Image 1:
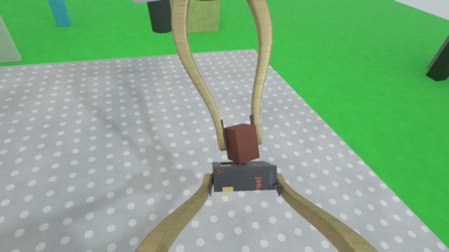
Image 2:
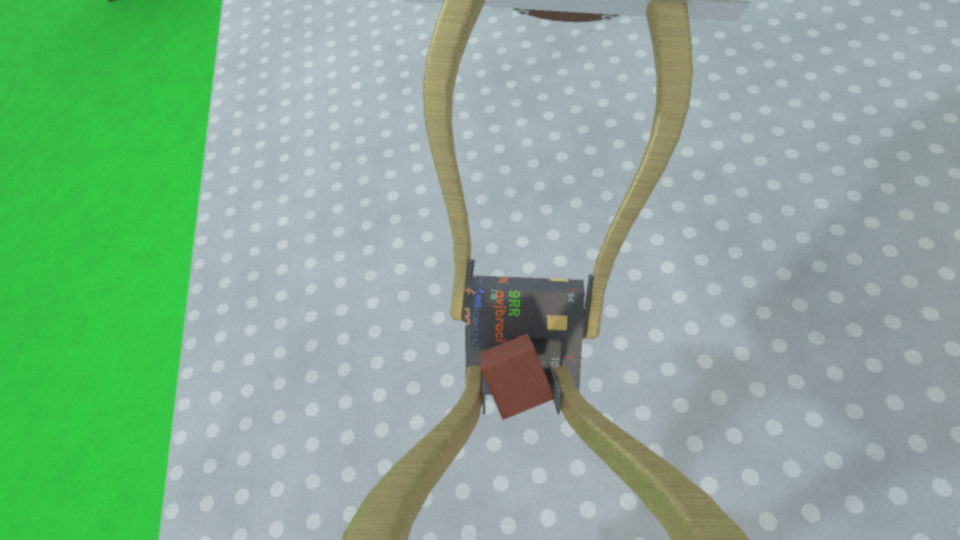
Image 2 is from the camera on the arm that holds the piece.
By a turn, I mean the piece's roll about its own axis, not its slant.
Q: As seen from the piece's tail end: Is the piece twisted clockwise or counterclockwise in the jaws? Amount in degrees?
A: counterclockwise, 23°

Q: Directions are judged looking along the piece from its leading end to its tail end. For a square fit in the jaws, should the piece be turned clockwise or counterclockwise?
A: counterclockwise

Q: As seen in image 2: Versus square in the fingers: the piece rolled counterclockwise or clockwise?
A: counterclockwise

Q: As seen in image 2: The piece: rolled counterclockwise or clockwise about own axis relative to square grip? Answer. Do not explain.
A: counterclockwise
